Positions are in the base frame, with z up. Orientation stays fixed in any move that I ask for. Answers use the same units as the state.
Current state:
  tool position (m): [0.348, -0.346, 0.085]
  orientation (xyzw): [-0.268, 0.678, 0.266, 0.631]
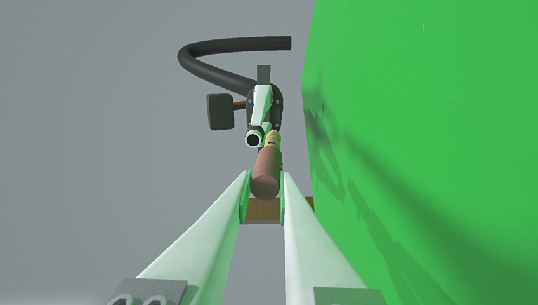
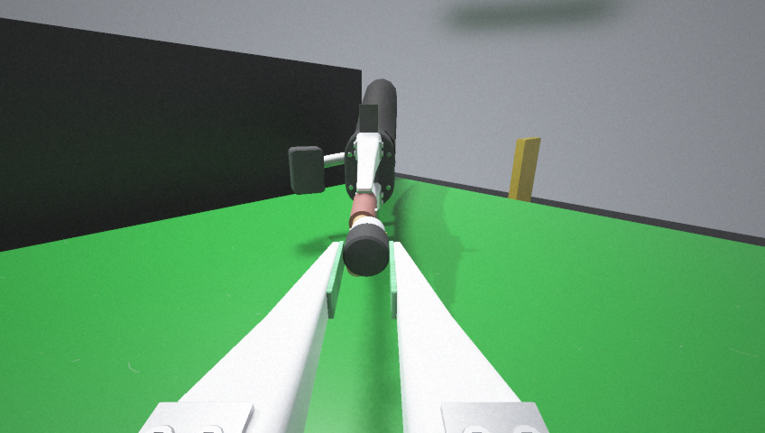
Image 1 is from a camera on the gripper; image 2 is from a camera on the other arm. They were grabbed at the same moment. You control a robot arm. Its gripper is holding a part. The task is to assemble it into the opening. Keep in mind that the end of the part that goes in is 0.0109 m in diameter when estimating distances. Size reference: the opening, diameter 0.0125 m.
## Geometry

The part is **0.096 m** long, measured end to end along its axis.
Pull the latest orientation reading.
[-0.268, 0.678, 0.266, 0.631]
